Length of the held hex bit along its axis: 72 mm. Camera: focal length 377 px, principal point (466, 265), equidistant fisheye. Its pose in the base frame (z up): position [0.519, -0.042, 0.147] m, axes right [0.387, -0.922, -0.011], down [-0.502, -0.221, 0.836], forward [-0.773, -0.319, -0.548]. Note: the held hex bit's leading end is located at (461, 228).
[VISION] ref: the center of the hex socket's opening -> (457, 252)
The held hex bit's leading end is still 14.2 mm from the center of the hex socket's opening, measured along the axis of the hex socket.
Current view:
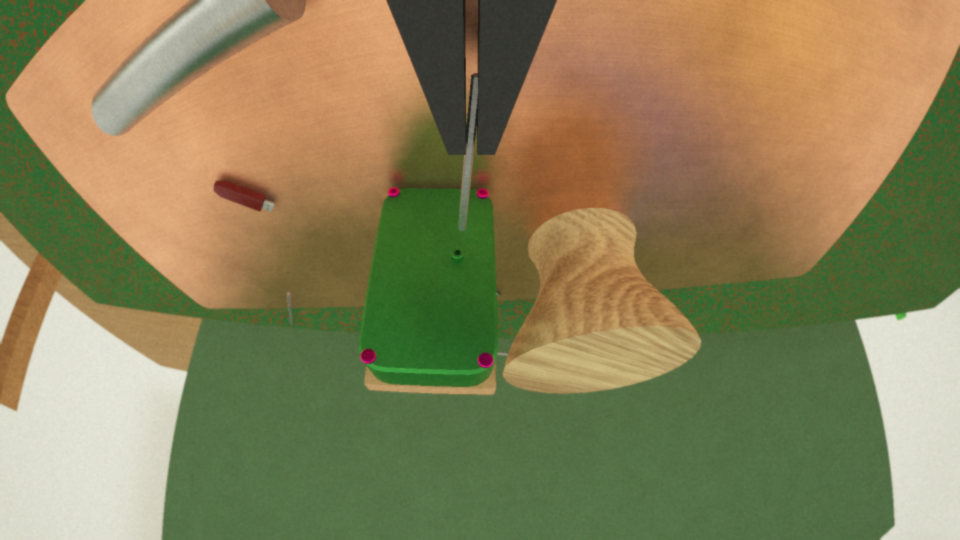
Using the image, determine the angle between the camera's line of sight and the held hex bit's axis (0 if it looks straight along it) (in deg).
40

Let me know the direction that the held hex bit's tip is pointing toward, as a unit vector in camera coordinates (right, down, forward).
[-0.07, 0.57, 0.82]

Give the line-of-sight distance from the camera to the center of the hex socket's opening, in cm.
17.3 cm

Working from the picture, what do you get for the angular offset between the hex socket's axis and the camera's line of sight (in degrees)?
35

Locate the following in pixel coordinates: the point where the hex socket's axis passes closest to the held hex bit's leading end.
(457, 233)

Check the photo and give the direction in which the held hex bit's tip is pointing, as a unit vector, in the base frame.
[-0.95, -0.32, 0.02]

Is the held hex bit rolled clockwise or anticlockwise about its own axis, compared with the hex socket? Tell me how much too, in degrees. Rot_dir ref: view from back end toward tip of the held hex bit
Can't tell exactly from this view: probably between 13° clockwise and 27° anticlockwise. I'd look again from closer, or from another side.

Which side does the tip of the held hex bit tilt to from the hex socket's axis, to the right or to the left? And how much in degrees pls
3° left

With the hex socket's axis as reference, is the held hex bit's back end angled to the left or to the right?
right

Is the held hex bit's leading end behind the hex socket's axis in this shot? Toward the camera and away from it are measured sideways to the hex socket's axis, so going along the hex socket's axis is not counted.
yes

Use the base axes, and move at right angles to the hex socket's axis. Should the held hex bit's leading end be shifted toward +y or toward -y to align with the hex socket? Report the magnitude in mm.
2 mm +y

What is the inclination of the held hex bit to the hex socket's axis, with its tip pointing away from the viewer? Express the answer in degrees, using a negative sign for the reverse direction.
-1

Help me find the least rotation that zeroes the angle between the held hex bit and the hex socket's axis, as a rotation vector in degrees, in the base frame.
[1, -1, 3]
